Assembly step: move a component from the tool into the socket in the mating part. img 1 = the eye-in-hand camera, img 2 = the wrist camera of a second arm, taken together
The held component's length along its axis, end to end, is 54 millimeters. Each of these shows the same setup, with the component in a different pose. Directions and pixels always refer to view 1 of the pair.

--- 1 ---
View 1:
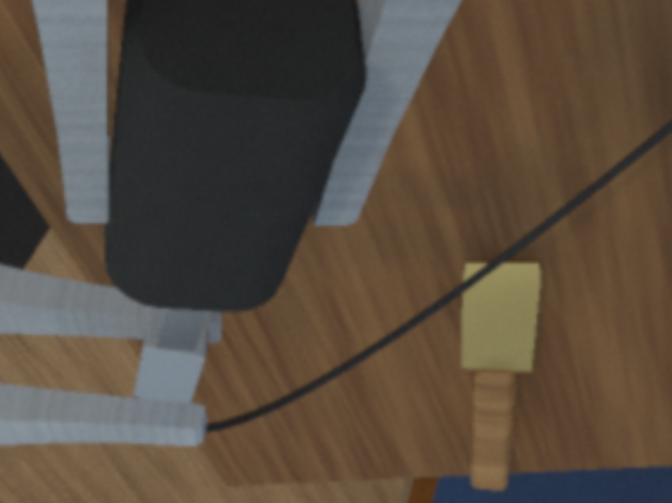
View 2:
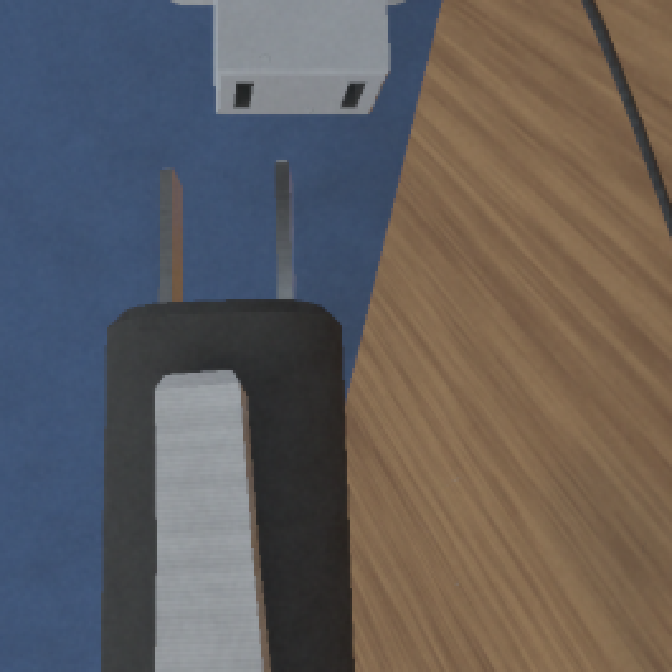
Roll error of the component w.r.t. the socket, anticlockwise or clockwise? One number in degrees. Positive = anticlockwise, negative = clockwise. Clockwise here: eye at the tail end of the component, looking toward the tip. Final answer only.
9
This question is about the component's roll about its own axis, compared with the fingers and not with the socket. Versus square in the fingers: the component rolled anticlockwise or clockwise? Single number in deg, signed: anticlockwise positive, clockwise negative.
0
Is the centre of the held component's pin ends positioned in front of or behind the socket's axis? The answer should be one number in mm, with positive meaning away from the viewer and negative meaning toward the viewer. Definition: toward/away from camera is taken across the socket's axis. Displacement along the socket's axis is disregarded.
-8.4
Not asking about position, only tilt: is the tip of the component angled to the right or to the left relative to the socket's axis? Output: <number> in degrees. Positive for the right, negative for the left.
0
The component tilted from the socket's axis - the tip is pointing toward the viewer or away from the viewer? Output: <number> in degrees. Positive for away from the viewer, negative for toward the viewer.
0
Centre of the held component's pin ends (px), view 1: [175, 313]

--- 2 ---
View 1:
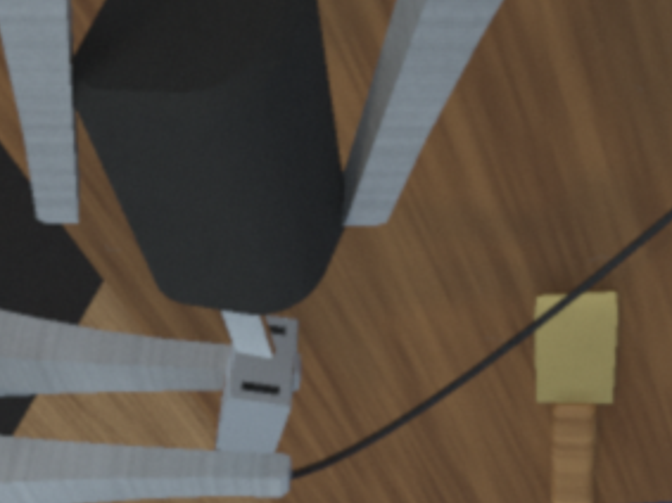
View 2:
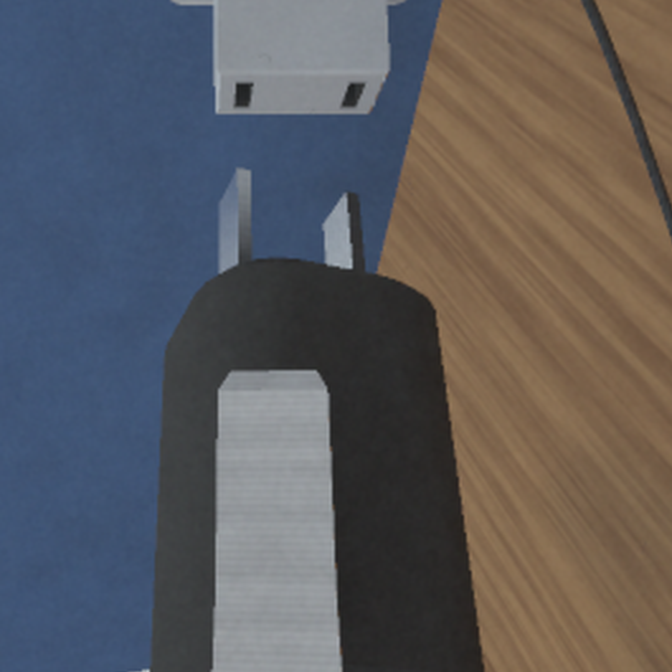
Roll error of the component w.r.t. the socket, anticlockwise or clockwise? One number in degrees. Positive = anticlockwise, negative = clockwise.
-16
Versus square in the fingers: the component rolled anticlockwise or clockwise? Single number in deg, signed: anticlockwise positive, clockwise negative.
-25
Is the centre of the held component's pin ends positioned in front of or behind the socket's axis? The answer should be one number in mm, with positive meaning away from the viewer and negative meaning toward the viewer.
-1.5
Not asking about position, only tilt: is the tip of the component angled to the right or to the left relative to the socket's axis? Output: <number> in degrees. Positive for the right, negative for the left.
20
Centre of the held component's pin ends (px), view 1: [271, 320]

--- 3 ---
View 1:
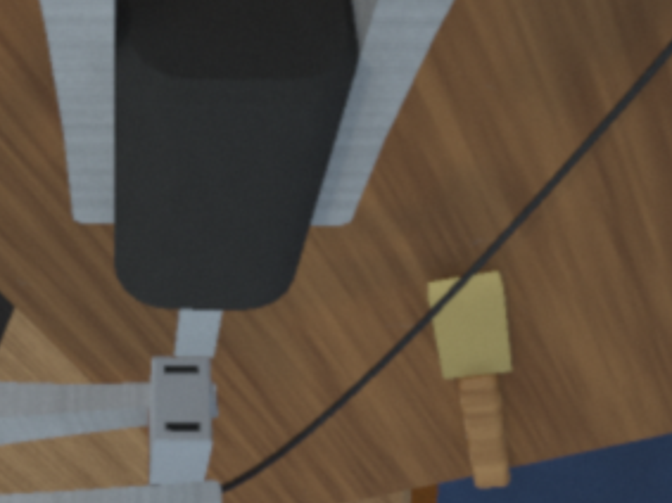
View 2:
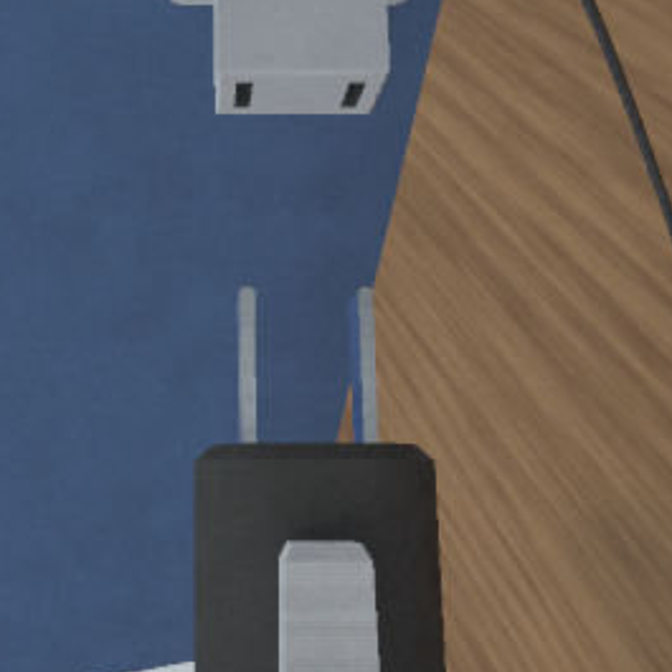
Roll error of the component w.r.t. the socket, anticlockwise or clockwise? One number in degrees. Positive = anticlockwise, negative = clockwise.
0
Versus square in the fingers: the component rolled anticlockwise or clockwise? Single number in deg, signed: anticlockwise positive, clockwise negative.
0
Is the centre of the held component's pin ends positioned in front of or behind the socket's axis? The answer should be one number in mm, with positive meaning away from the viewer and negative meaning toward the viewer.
0.0
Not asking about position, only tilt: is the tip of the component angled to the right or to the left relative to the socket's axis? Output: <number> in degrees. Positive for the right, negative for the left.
0
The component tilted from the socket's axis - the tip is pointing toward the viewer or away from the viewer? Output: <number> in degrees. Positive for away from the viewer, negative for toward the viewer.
0
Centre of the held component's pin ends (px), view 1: [192, 321]
